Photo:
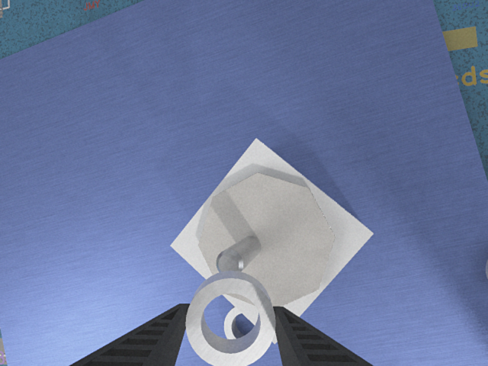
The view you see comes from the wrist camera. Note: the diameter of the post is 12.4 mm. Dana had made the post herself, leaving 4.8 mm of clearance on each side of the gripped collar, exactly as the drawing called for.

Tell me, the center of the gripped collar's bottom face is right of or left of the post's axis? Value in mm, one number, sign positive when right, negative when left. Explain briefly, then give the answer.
Leading end at (231, 311), post at (228, 264)
Gap along the axis ≈ 9.8 mm
Pushed straight on, it lands at (237, 303)
Its miss has a component of 8.6 px right
Scale that way ≈ 2.25 px/mm
Offset = 8.6 / 2.25 = 3.8 mm
So: 3.8

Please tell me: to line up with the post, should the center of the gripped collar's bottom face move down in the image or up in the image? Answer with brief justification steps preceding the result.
Leading end at (231, 311), post at (228, 264)
Gap along the axis ≈ 9.8 mm
Pushed straight on, it lands at (237, 303)
Its miss has a component of 39.0 px down in the image
Scale that way ≈ 2.34 px/mm
Offset = 39.0 / 2.34 = 16.7 mm
So: up

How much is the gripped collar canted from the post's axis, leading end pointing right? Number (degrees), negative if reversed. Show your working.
Leading end at (231, 311)
10 mm back along its center line: (230, 321)
If it were straight, that would be at (224, 320)
The difference has a component of 6.3 px right
At about 2.6 px/mm, that's 6.3 / 2.6 = 2.4 mm
Its tail end leans asin(2.4 / 10) = 14° that way, so its leading end points left
So: -14

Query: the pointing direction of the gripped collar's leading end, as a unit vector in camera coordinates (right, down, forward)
[-0.02, 0.02, 1.00]

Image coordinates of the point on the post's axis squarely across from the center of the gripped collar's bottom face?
(222, 269)

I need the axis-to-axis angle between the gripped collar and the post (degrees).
14°
